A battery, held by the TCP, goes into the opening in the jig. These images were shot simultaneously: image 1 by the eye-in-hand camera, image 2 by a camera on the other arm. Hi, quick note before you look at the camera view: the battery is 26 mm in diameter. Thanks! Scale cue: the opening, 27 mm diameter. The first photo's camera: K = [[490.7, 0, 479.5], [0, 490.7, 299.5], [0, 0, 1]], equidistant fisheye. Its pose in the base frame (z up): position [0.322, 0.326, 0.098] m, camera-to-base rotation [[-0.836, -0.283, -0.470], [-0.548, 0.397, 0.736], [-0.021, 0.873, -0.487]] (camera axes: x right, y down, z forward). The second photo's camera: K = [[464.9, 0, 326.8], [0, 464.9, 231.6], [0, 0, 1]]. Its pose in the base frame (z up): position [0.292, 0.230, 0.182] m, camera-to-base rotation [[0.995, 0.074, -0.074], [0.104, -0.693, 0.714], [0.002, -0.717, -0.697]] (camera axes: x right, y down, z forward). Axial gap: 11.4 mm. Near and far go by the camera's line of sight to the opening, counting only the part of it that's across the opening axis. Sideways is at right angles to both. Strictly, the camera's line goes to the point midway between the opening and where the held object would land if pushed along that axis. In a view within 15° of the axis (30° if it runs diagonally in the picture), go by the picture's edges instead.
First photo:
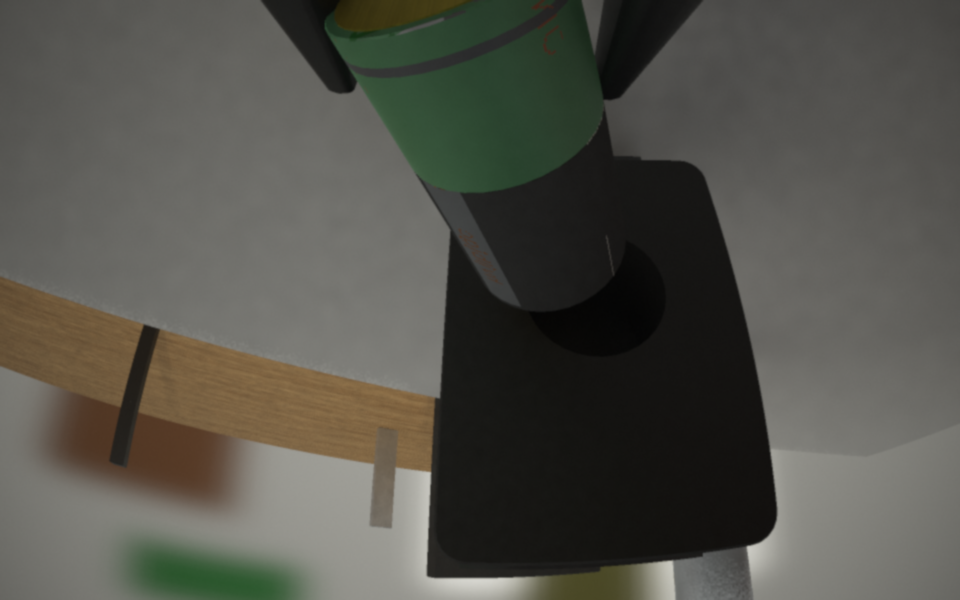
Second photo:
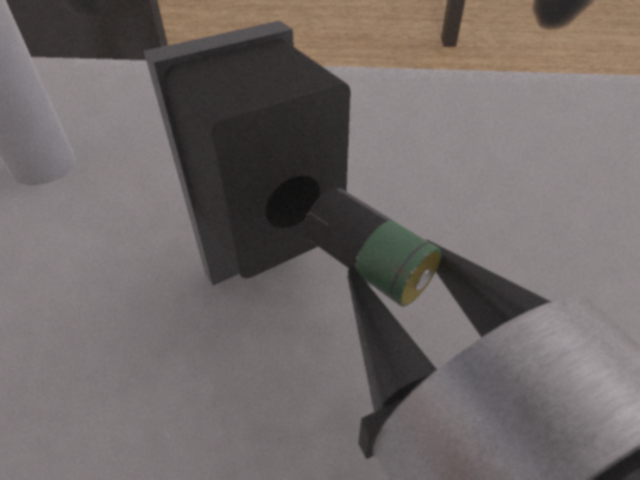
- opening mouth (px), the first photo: [596, 289]
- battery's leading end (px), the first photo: [549, 244]
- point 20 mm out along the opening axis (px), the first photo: [609, 223]
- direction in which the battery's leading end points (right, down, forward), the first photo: [0.32, 0.48, 0.82]
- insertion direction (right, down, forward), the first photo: [0.10, 0.49, 0.87]
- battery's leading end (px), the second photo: [325, 214]
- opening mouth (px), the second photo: [293, 202]
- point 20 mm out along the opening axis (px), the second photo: [318, 229]
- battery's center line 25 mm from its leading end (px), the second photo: [370, 244]
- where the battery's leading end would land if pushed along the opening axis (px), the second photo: [311, 200]
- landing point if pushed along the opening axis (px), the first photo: [548, 279]
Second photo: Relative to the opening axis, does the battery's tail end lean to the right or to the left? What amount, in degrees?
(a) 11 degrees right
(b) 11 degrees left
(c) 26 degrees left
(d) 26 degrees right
a
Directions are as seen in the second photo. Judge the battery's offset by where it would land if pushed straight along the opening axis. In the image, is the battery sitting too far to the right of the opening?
Yes
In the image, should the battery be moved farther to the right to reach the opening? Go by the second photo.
No
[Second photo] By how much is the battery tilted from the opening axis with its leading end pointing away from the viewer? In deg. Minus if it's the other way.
-7
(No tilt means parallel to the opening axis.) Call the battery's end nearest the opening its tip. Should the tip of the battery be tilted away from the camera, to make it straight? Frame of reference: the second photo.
Yes
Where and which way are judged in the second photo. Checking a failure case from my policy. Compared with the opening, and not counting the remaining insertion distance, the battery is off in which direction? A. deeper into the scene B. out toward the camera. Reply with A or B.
A
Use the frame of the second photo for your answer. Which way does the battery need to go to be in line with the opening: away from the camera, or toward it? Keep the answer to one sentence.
It needs to go toward the camera.
